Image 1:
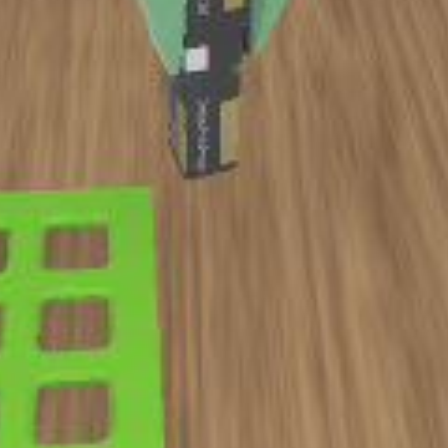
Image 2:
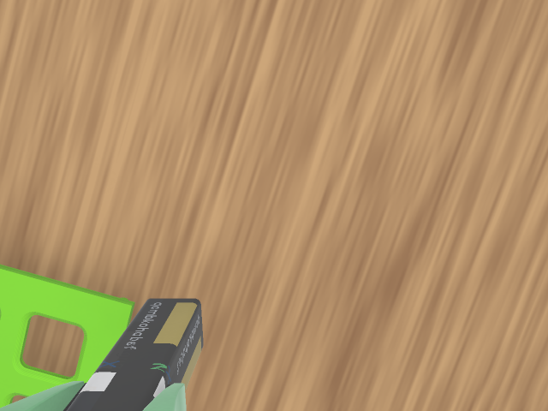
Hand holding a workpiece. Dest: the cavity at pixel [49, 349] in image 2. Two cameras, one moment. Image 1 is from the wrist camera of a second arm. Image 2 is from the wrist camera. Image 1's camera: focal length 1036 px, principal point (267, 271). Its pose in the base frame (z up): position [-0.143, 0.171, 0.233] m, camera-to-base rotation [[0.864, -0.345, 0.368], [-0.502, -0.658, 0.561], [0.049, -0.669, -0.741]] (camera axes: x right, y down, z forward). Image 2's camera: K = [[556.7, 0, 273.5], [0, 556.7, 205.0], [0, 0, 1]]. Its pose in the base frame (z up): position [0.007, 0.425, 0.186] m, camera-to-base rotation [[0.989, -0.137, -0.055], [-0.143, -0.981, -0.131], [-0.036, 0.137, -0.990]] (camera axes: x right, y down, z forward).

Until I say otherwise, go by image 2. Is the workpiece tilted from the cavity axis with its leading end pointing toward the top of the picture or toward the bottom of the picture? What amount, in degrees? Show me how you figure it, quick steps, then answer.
Leading end at (175, 323)
30 mm back along its center line: (145, 377)
If it were straight, that would be at (148, 366)
The difference has a component of 10.7 px toward the bottom of the picture
At about 3.93 px/mm, that's 10.7 / 3.93 = 2.7 mm
Its rear end leans asin(2.7 / 30) = 5° that way, so its leading end points toward the top of the picture
Answer: up, 5°
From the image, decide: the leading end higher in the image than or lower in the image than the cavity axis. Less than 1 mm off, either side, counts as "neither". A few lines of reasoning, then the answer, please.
Leading end at (175, 323), cavity at (49, 349)
Gap along the axis ≈ 9.4 mm
Pushed straight in, it lands at (181, 313)
Its miss has a component of 38.0 px toward the top of the picture
Scale that way ≈ 3.06 px/mm
Offset = 38.0 / 3.06 = 12.4 mm
Answer: higher
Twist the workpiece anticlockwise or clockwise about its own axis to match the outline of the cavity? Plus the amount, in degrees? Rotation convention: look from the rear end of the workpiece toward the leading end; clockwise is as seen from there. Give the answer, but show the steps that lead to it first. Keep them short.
Across its leading end, its midline runs from (149, 323) to (200, 323)
Matched to the cavity, that would run from (150, 316) to (200, 330)
So it's rolled about 17° anticlockwise
Answer: clockwise, 17°
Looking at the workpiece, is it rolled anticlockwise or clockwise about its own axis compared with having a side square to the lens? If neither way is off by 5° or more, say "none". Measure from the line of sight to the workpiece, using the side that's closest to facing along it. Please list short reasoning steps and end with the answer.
Across its leading end, its midline runs from (149, 323) to (200, 323)
Square to the camera, that would run from (151, 311) to (198, 335)
So it's rolled about 30° anticlockwise
Answer: anticlockwise
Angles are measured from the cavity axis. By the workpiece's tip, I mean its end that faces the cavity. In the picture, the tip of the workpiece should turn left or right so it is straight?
left
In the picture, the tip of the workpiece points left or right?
right
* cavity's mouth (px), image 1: (75, 241)
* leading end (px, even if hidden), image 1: (202, 156)
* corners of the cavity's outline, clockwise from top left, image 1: (42, 219), (108, 217), (108, 264), (40, 267)
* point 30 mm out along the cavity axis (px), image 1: (64, 162)
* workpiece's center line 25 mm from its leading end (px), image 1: (203, 93)
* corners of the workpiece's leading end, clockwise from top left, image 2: (147, 299), (199, 299), (202, 347), (151, 347)
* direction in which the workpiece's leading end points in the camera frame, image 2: [0.06, -0.23, 0.97]
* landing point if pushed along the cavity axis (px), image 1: (202, 179)
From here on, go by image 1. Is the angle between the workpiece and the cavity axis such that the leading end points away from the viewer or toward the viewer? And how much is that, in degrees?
away, 5°
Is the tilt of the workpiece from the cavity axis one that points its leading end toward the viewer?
no
